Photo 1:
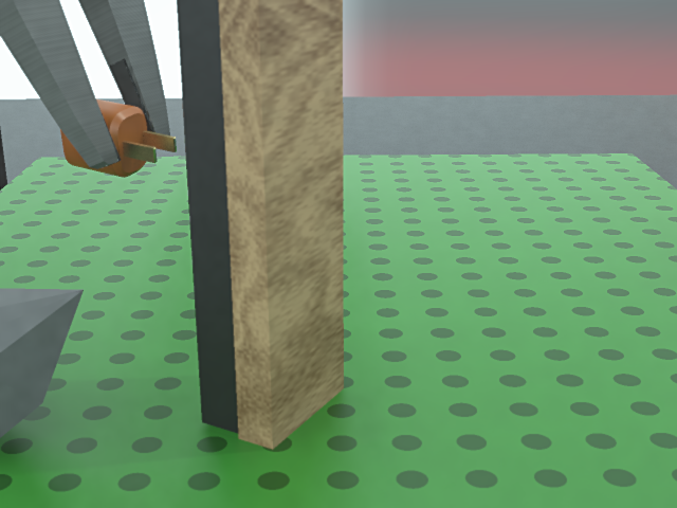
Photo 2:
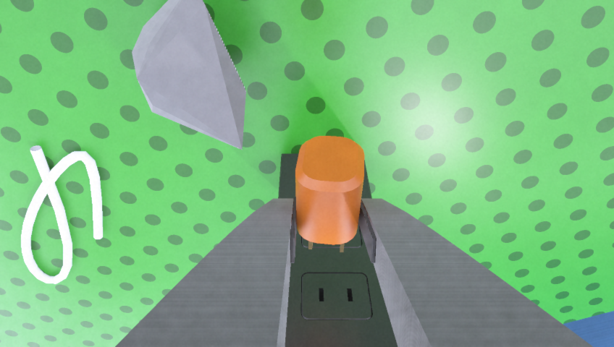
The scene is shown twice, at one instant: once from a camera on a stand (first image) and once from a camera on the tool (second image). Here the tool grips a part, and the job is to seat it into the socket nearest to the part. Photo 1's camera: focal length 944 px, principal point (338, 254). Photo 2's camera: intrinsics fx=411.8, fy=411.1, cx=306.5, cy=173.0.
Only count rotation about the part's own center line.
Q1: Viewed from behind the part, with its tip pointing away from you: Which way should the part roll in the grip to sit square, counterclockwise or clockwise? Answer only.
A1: counterclockwise
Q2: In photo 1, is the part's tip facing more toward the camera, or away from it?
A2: toward
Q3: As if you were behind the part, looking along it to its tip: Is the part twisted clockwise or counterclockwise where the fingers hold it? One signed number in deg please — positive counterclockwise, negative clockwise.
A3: -7
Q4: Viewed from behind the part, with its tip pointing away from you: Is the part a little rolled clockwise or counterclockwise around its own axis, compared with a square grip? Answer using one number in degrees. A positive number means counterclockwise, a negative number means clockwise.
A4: -7
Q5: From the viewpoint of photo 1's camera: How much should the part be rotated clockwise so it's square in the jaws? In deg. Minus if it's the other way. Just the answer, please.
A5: 7
